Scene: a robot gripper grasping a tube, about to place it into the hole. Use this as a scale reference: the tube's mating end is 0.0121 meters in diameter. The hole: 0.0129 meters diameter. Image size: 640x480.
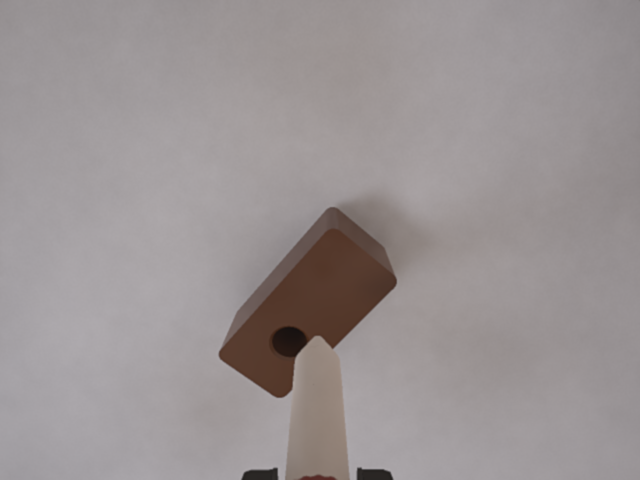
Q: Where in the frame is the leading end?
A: (317, 340)
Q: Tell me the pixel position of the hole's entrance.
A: (289, 343)
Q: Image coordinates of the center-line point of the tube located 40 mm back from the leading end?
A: (317, 460)
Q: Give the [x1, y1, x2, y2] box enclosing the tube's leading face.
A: [312, 335, 322, 344]
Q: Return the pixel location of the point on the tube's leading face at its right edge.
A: (322, 340)
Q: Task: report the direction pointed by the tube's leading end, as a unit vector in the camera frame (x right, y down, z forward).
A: [0.00, -0.35, 0.93]
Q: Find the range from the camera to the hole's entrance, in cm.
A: 14.9 cm
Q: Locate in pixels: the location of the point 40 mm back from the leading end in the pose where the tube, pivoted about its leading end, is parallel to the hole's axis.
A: (312, 454)
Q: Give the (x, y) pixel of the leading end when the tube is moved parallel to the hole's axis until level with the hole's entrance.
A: (319, 301)
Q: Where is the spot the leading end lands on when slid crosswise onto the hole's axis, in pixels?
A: (282, 388)
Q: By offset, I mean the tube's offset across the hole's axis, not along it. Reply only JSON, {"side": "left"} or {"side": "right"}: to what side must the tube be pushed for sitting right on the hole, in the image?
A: {"side": "left"}
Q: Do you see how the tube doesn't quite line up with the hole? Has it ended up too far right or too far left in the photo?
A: It's ended up too far right.
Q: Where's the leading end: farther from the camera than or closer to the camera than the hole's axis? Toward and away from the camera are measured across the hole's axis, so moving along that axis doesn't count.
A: Closer
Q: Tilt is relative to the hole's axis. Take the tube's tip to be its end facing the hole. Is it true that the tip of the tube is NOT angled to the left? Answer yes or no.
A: no
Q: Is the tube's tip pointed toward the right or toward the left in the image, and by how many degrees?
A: Toward the left, 2°
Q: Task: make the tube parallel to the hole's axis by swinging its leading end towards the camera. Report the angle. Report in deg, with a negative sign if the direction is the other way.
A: -2
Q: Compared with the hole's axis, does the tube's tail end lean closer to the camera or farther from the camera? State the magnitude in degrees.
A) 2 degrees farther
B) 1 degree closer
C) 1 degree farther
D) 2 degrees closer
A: A
